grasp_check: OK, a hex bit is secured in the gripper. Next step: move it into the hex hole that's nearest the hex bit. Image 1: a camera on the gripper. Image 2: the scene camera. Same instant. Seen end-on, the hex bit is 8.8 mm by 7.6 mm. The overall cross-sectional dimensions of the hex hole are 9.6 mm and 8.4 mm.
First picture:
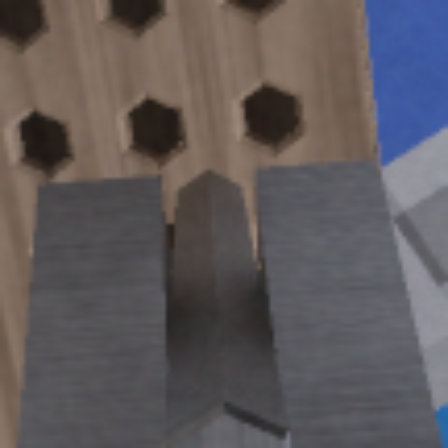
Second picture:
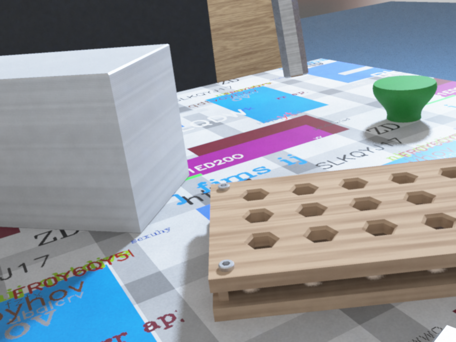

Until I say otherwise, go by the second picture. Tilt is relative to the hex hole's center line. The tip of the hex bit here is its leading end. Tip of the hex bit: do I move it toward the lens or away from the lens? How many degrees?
Away from the lens, 10°

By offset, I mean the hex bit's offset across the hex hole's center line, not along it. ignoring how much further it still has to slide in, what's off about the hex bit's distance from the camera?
it's too close

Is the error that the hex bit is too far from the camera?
No

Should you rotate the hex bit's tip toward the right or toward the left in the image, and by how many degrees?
Toward the left, 6°

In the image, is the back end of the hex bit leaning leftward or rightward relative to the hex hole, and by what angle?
Leftward, 6°
